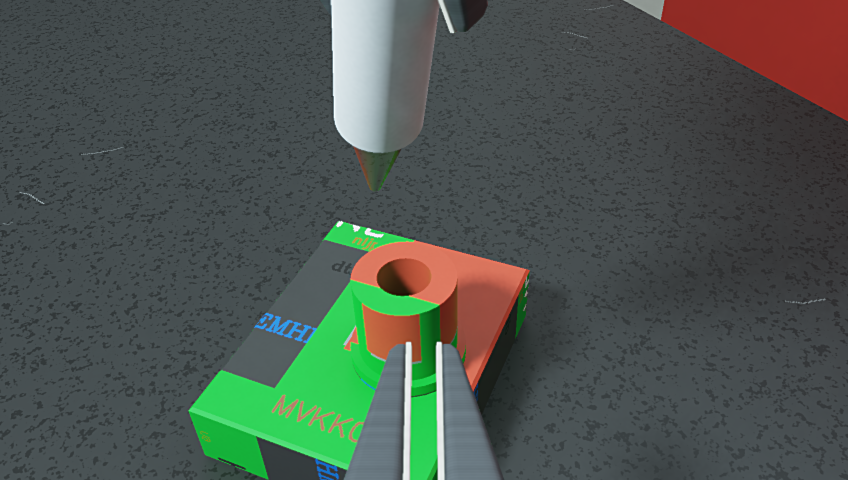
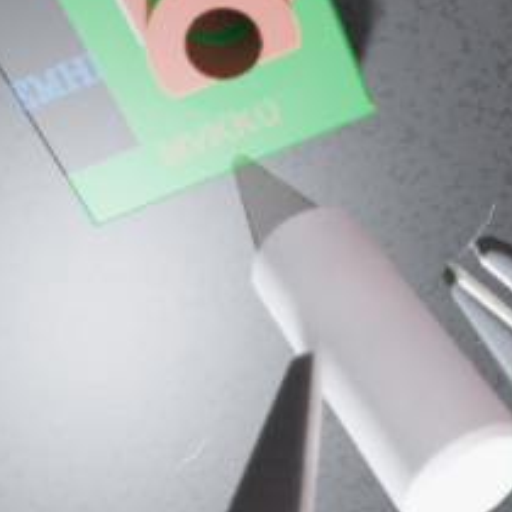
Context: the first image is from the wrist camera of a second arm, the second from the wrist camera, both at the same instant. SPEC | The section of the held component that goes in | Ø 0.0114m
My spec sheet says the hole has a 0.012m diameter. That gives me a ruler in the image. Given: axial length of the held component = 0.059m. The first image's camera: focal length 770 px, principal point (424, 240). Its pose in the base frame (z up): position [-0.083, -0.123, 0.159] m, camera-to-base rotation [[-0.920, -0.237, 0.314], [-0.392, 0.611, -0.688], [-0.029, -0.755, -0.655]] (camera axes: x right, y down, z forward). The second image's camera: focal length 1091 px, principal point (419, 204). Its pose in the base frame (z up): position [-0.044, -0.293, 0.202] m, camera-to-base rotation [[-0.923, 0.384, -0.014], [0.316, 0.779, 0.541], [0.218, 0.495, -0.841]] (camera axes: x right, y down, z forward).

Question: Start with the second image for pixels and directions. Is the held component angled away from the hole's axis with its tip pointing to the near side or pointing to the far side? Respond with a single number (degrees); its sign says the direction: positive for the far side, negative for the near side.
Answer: -12
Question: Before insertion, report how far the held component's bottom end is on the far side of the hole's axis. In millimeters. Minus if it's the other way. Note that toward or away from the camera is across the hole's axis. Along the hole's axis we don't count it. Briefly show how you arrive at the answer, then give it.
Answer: The second image: tip at (239, 161), hole at (223, 44)
The first image: tip at (375, 186), hole at (403, 276)
Let g be the gap along the axis, d the offset away from the second image's camera, and s the offset to the right in the second image
s ≈ -0.7 mm
In the second image it looks 15.6 mm out along the axis: 0.37 g + 0.93 d + 0.01 s = 15.6
In the first image it looks 17.4 mm out along the axis: 0.72 g - 0.52 d - 0.46 s = 17.4
Solving: g = 27.8 mm, d = 5.7 mm
So: 5.7
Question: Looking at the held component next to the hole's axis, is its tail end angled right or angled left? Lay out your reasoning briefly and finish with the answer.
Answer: Tip at (239, 161)
50 mm back along its center line: (429, 424)
If it were straight, that would be at (280, 402)
The difference has a component of 147.2 px right
At about 9.99 px/mm, that's 147.2 / 9.99 = 14.7 mm
Its tail end leans asin(14.7 / 50) = 17° that way, so its tip points left
So: Right
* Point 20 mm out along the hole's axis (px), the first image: (399, 204)
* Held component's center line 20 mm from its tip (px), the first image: (378, 120)
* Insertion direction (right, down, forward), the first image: [0.03, 0.76, 0.65]
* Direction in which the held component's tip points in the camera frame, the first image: [-0.09, 0.49, 0.87]
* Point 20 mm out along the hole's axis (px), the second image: (233, 98)
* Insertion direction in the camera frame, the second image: [-0.22, -0.50, 0.84]
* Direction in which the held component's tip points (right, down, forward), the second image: [-0.50, -0.58, 0.64]
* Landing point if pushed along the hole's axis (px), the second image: (225, 79)
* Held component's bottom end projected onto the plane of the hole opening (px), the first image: (384, 290)
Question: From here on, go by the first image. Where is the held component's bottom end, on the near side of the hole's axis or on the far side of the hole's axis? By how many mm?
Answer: Near side, 3.7 mm
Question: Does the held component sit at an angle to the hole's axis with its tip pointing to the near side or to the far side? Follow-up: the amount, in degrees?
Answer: Far side, 20°
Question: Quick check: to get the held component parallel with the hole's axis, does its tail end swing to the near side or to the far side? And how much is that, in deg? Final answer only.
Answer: Far side, 20°
